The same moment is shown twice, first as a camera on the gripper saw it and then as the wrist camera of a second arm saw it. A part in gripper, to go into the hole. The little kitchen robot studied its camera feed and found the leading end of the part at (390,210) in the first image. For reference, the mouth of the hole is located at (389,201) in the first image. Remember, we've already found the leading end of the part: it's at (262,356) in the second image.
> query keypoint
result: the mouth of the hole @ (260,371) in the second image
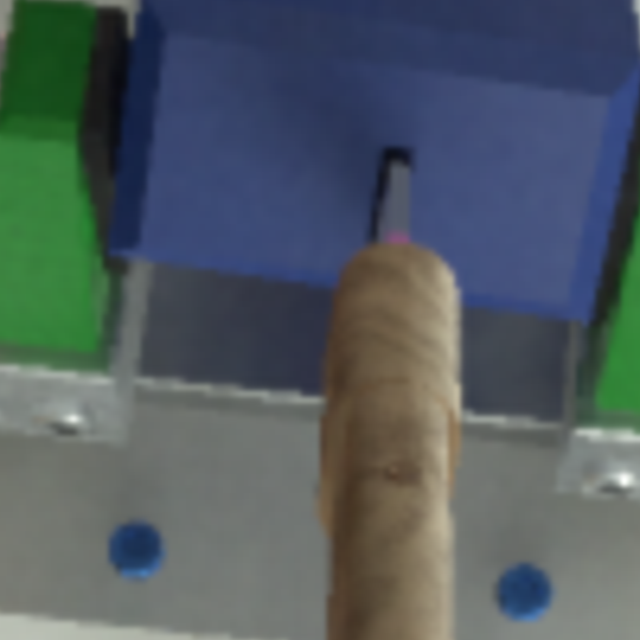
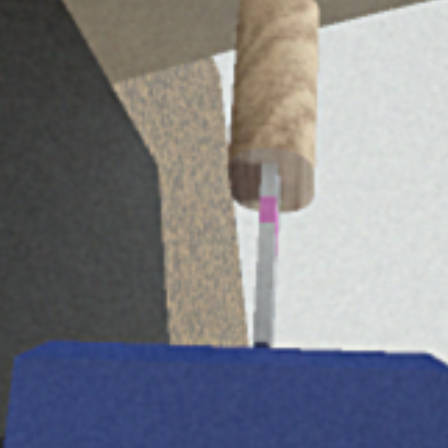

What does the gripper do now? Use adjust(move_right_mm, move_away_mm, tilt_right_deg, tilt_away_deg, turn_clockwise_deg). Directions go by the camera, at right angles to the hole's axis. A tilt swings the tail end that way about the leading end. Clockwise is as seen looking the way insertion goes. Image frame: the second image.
adjust(-0.1, 0.0, 0, 0, 0)
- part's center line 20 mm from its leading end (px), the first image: (389,354)
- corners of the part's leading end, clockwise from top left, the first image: (389,160), (409,163), (392,260), (372,257)
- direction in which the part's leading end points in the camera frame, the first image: [0.01, -0.50, 0.86]
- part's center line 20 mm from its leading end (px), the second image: (273,150)
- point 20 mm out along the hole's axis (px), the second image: (271,162)
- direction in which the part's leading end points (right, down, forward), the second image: [-0.06, 0.94, -0.32]
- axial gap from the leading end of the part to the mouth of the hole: 0.13 cm
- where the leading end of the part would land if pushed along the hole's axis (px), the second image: (261,371)
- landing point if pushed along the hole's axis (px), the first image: (390,202)
